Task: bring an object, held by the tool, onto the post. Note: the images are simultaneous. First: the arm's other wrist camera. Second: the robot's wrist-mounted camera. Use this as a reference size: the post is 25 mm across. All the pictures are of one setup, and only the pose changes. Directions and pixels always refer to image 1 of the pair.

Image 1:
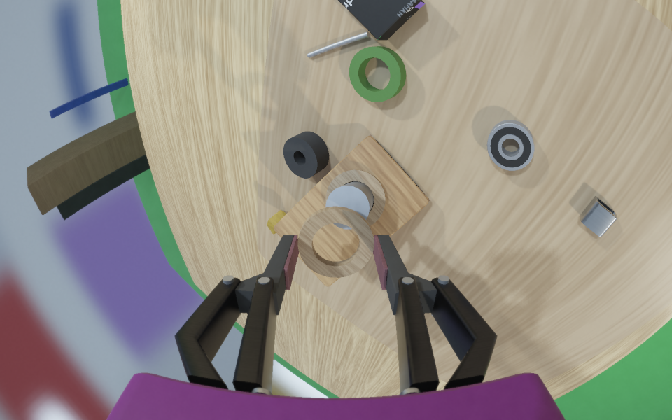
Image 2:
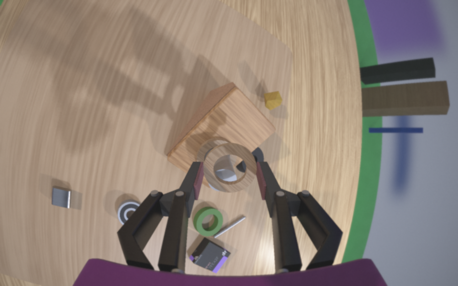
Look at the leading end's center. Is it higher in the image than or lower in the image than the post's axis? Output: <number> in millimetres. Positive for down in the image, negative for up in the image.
18

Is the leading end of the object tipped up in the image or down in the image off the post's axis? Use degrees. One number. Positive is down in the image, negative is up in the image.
-10

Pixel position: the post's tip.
(347, 207)

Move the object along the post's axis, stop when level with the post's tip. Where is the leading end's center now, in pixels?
(337, 238)

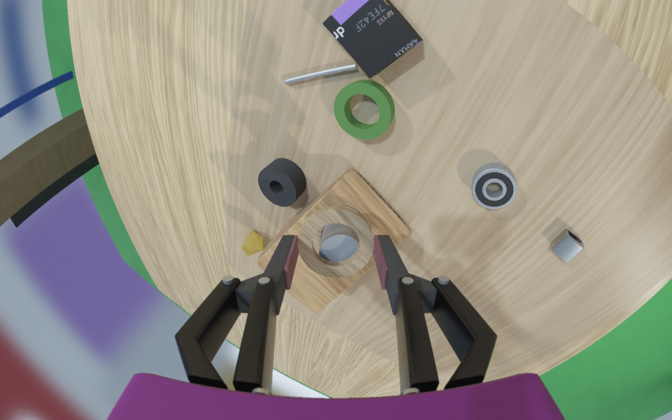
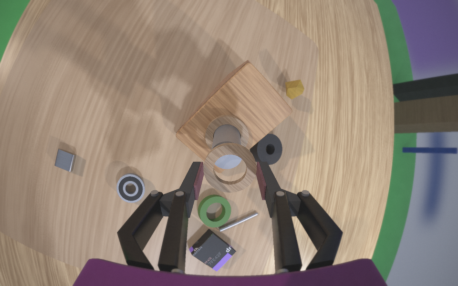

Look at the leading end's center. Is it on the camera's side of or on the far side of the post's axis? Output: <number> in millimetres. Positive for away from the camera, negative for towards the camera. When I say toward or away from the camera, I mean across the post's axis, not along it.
-9

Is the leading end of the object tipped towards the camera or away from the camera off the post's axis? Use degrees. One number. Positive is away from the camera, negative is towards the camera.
-6

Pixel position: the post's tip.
(340, 255)

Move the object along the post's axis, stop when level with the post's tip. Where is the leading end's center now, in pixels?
(336, 239)

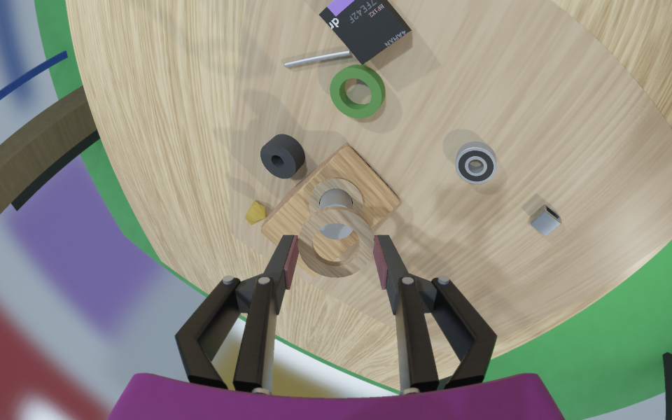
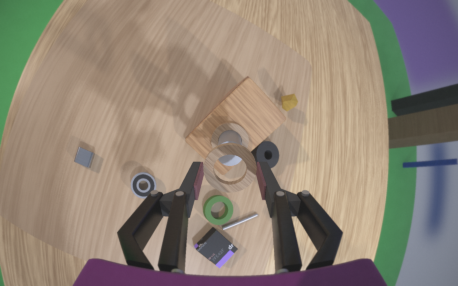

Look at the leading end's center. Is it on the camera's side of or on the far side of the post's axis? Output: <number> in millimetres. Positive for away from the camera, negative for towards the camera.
0

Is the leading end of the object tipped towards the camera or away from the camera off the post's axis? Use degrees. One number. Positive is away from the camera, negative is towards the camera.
0

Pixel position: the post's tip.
(336, 222)

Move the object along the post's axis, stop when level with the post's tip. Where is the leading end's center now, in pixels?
(336, 222)
